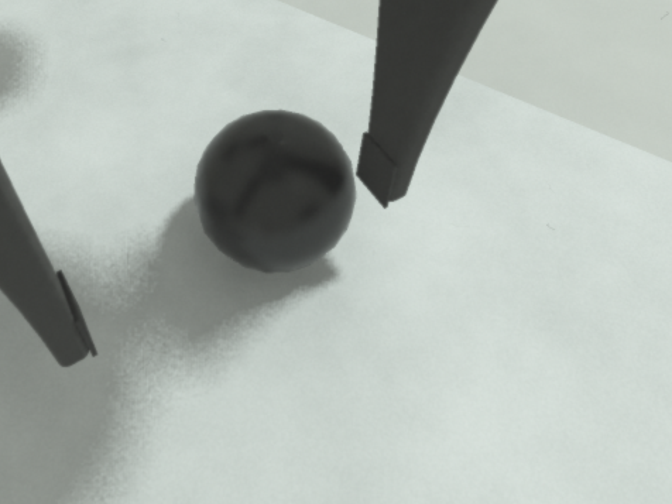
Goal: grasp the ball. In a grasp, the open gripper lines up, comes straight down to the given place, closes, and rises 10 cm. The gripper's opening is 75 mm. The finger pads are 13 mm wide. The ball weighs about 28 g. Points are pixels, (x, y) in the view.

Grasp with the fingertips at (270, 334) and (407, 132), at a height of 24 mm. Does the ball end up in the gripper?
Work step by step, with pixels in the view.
Way in: clear.
The fingers overlap it by 14 mm from their tips.
They meet a corner or a slope.
That's too steep for friction to hold.
Answer: No
